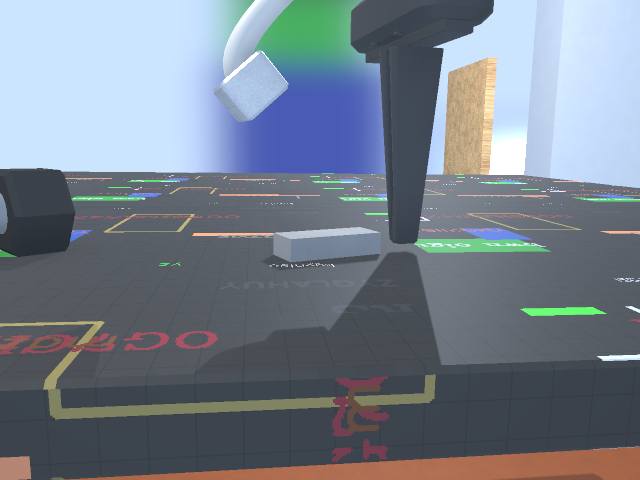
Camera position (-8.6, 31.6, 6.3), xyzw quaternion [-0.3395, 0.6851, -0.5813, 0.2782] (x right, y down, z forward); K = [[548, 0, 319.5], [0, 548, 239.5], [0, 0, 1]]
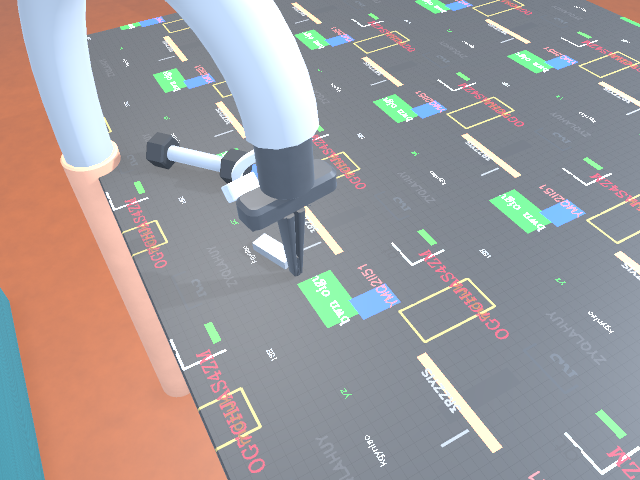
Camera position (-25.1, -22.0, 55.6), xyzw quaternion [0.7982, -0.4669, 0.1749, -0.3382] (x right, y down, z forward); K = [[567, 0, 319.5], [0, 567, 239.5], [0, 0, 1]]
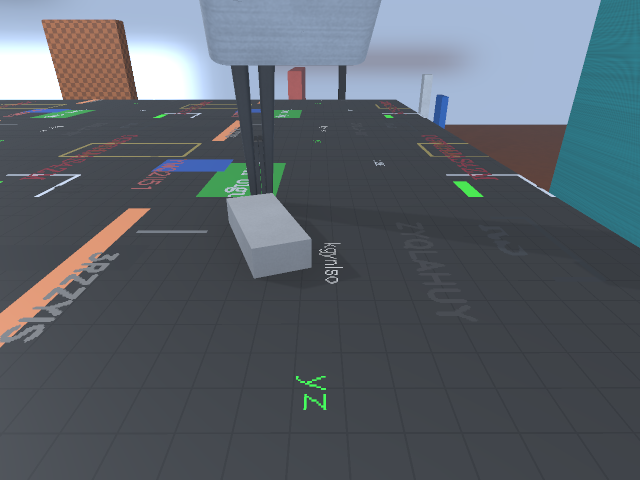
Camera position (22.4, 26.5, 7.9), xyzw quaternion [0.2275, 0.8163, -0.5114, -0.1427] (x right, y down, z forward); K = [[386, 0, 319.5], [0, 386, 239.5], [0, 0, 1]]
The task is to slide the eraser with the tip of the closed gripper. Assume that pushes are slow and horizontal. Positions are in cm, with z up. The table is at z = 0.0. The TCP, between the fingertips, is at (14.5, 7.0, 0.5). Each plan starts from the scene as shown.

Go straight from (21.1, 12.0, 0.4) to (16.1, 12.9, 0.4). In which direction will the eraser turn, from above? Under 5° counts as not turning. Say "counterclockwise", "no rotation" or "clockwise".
counterclockwise

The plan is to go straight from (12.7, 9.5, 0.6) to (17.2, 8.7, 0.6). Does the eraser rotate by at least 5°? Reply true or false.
true

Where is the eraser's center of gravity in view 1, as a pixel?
(327, 243)
